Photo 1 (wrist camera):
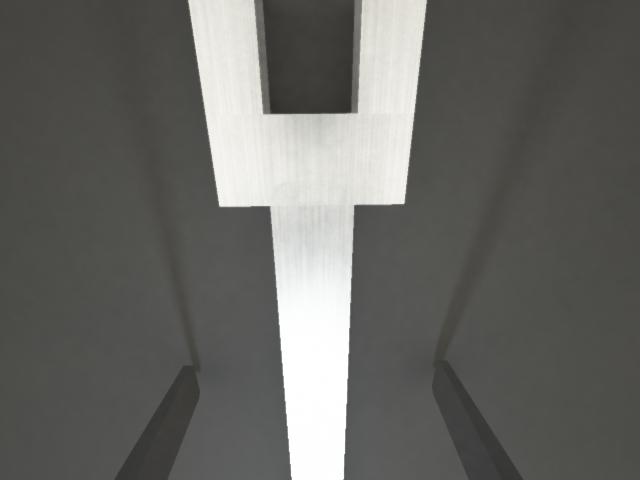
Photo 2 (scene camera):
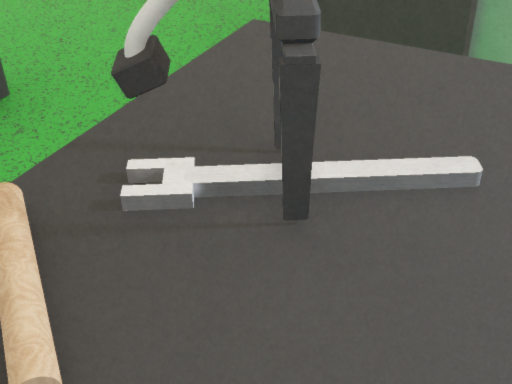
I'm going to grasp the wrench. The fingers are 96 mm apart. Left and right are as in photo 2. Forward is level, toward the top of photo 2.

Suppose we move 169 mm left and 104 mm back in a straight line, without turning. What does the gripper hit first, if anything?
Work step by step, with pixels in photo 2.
Path of the gripper's tip: (290, 181) to (36, 274)
Height above the table: 4 mm to 4 mm
After 76 mm, a finger hits the wrench at (193, 166).
Answer: The wrench
